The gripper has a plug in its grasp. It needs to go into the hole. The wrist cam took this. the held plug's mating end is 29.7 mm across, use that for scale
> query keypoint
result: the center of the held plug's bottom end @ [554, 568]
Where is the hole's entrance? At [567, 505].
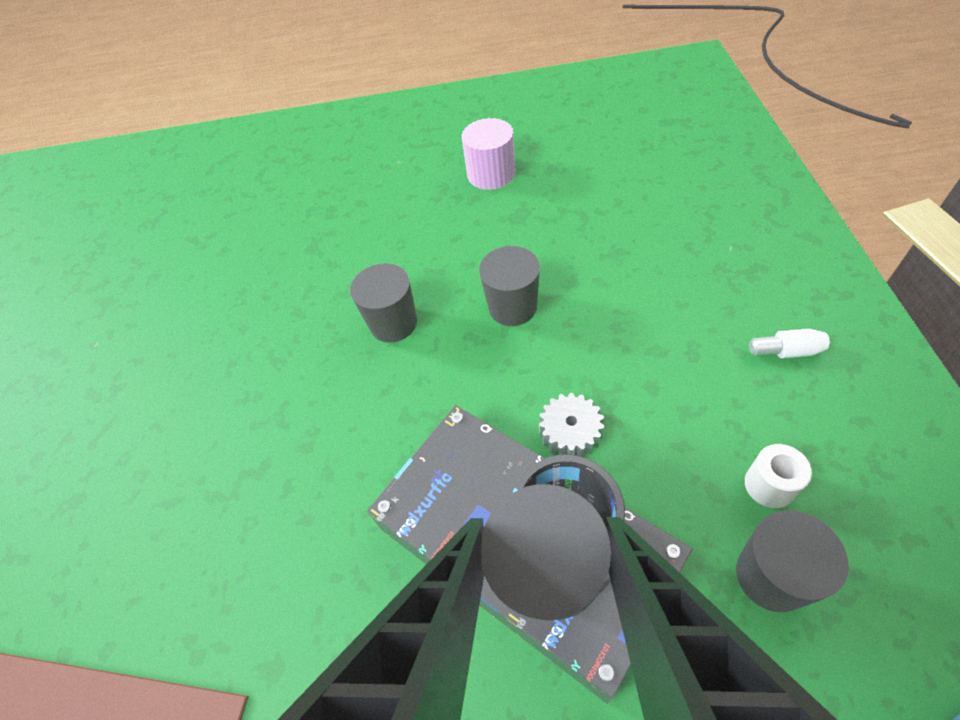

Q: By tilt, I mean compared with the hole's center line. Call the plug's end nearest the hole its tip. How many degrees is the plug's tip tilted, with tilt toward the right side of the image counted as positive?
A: 4°
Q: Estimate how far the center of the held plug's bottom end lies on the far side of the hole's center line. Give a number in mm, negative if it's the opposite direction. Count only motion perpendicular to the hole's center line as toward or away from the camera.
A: -21
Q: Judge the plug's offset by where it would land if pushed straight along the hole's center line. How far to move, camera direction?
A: 21 mm away from the camera.
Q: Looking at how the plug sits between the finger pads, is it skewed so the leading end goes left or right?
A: right
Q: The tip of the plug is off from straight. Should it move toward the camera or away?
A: toward
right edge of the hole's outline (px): [616, 509]
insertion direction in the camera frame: [0.10, 0.56, 0.82]
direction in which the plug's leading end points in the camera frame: [0.19, 0.46, 0.87]
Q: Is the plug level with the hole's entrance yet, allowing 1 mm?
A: no
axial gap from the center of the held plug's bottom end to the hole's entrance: 6 mm
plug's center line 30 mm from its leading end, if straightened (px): [554, 536]
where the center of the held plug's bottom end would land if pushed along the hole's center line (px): [554, 574]
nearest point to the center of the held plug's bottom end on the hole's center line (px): [567, 498]
